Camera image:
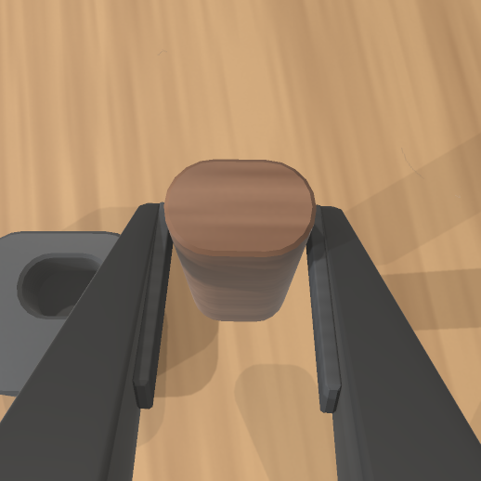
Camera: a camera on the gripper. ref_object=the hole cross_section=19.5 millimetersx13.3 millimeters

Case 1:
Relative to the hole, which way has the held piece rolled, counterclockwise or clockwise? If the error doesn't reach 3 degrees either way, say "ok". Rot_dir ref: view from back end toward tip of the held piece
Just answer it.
ok
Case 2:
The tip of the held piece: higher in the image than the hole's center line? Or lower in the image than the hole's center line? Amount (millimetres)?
3.3 mm lower
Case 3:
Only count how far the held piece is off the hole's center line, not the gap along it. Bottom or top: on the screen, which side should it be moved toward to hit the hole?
top
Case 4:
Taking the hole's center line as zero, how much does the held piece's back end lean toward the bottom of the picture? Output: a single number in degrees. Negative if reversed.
0.8
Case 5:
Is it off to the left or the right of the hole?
right
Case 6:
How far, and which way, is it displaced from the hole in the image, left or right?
38.4 mm right
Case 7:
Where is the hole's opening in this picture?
(64, 285)
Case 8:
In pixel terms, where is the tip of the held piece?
(238, 290)
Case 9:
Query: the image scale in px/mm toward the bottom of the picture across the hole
4.4
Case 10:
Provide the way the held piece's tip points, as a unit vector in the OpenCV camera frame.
[0.01, 0.28, 0.96]
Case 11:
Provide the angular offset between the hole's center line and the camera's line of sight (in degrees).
19.7
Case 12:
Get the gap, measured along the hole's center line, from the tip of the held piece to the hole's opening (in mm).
9.4
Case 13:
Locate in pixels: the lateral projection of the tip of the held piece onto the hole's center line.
(52, 275)
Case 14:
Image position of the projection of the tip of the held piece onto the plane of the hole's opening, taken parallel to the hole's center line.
(238, 300)
